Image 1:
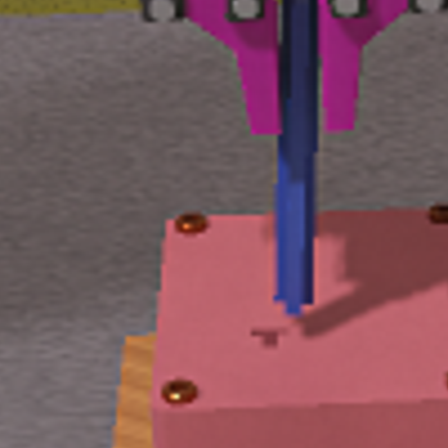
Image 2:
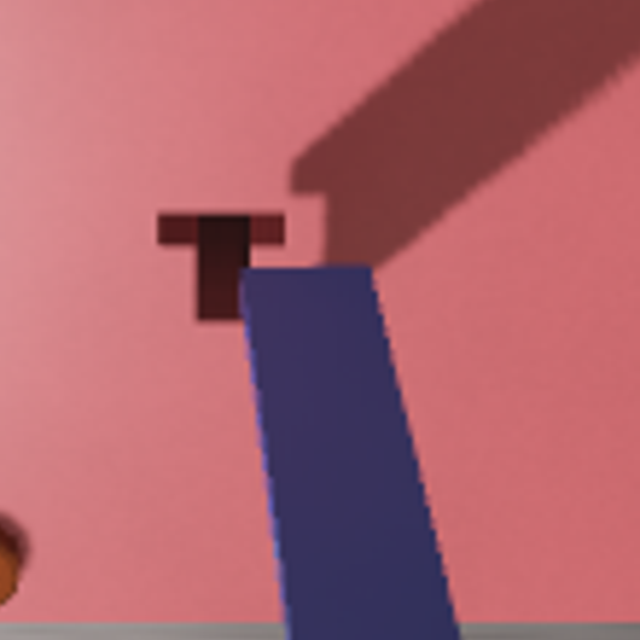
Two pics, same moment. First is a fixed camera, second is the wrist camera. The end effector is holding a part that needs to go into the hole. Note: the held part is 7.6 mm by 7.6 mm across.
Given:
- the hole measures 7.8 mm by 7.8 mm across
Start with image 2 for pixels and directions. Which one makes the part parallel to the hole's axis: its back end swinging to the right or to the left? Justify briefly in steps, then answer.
Leading end at [304, 321]
20 mm back along its center line: [341, 527]
If it were straight, that would be at [316, 525]
The difference has a component of 25.3 px to the right
At about 19.66 px/mm, that's 25.3 / 19.66 = 1.3 mm
Its back end leans asin(1.3 / 20) = 4° that way, so its leading end points to the left
Final answer: left
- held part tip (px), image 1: [293, 307]
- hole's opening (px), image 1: [270, 338]
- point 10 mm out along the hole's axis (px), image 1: [267, 292]
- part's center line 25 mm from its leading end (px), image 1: [296, 191]
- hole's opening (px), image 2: [222, 268]
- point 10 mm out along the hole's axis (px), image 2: [221, 354]
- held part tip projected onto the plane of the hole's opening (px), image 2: [301, 266]
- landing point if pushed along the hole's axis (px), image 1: [295, 336]

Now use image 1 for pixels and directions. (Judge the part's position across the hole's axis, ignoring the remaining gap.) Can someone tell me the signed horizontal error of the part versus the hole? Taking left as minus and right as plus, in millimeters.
+4.9 mm

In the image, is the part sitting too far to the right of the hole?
Yes
